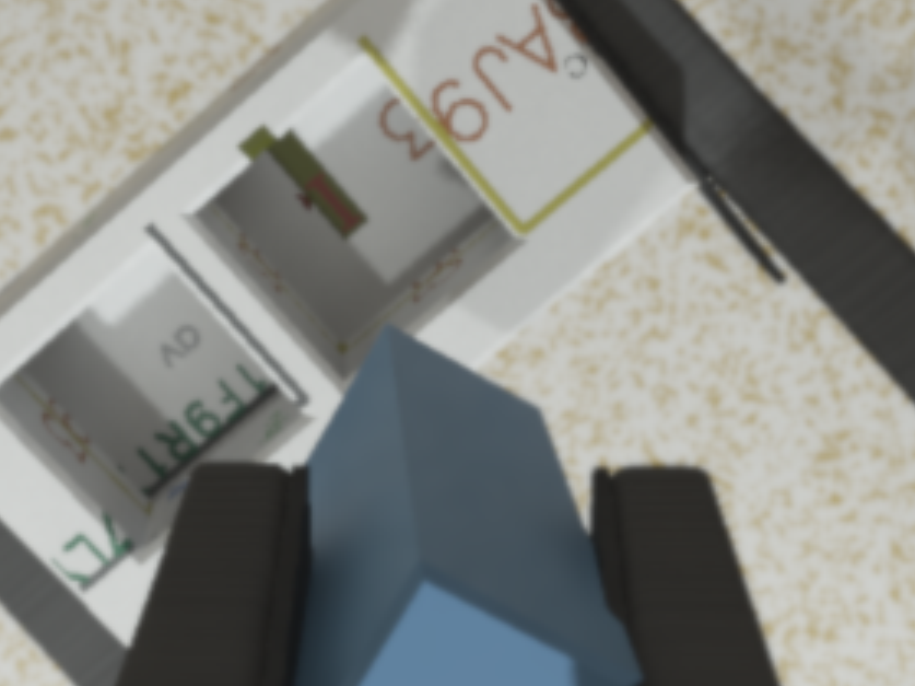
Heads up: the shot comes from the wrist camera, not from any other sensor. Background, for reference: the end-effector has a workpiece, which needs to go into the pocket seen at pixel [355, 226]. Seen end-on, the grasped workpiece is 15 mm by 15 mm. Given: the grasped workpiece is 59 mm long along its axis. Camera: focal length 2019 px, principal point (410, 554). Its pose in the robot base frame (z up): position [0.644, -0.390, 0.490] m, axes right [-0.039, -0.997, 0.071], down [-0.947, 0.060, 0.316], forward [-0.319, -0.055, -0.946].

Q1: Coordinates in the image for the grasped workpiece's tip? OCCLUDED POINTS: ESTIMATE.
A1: (418, 437)

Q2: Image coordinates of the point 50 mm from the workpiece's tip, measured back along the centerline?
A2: (456, 671)

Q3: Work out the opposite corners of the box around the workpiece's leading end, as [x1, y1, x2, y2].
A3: [311, 332, 527, 539]

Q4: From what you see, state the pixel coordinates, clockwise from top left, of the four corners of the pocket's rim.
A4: (192, 215), (367, 61), (516, 238), (343, 383)

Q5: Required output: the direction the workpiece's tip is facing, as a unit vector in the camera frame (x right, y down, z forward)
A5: [-0.04, -0.34, 0.94]

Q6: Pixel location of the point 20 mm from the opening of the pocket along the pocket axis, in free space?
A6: (359, 271)

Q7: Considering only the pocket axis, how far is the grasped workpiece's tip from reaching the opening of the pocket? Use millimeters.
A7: Hard to tell when looking along the axis: about 11 to 31 mm. A side view would help.

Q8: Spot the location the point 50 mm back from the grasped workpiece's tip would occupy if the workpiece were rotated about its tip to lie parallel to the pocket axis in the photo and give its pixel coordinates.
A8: (456, 671)

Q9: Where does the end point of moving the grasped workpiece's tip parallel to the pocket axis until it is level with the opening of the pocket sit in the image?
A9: (406, 360)

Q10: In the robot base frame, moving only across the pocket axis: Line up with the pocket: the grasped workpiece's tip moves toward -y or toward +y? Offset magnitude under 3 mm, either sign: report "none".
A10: +y

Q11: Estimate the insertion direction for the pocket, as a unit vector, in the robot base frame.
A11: [0.03, -0.03, -1.00]

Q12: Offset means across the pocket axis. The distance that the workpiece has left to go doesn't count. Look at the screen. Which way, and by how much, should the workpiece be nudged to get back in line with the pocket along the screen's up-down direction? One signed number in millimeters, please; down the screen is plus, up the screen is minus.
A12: -13.1 mm

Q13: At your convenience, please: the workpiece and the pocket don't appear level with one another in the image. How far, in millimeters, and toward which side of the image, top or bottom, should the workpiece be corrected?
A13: Toward the top, 13.1 mm

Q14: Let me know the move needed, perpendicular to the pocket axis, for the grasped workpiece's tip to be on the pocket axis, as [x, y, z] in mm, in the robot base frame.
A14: [13.2, 4.4, 0.2]

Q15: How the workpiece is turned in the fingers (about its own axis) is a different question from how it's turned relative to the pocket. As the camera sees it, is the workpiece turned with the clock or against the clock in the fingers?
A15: with

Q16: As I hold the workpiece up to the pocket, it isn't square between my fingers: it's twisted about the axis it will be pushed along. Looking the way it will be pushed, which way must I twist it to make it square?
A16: Counterclockwise

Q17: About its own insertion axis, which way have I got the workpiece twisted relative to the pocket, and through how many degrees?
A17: Counterclockwise, through 19 degrees.

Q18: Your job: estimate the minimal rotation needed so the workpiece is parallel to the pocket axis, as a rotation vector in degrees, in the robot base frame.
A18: [0, 0, 0]

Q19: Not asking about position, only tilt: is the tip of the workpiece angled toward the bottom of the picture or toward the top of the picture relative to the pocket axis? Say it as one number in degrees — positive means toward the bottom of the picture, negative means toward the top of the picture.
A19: 0
